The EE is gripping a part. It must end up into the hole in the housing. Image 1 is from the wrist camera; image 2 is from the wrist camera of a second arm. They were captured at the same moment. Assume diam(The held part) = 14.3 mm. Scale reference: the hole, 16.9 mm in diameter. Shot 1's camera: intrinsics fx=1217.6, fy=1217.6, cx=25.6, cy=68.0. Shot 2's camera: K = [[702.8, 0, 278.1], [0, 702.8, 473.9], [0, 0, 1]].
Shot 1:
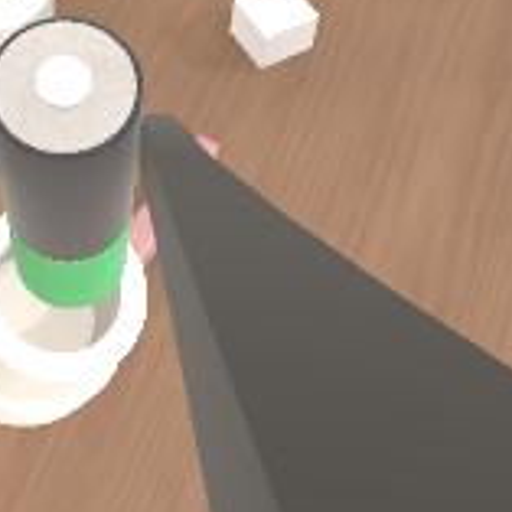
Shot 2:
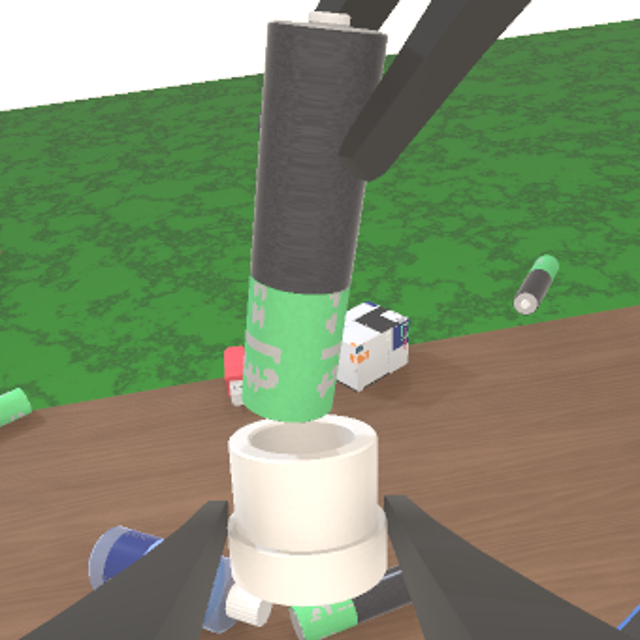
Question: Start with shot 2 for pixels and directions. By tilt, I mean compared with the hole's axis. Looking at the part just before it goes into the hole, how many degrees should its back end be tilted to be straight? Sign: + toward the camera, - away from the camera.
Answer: -12°
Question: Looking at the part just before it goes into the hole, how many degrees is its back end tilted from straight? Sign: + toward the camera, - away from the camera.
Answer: +12°
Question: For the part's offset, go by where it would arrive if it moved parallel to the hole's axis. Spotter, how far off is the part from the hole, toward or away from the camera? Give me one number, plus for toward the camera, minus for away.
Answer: +1.5 mm
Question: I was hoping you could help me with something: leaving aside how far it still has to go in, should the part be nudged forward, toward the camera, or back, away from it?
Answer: back
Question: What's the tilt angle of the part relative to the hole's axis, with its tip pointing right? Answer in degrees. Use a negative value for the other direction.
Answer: -9
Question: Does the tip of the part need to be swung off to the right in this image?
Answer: Yes.
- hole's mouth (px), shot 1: (58, 287)
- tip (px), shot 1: (70, 253)
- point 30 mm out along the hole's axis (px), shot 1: (124, 211)
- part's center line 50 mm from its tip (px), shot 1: (63, 85)
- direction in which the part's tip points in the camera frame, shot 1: [0.05, 0.44, 0.90]
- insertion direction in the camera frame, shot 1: [-0.21, 0.43, 0.88]
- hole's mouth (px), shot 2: (302, 435)
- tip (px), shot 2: (286, 401)
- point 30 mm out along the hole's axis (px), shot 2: (292, 240)
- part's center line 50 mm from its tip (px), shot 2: (328, 25)
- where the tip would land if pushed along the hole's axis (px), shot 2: (288, 438)
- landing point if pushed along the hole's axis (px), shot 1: (59, 267)
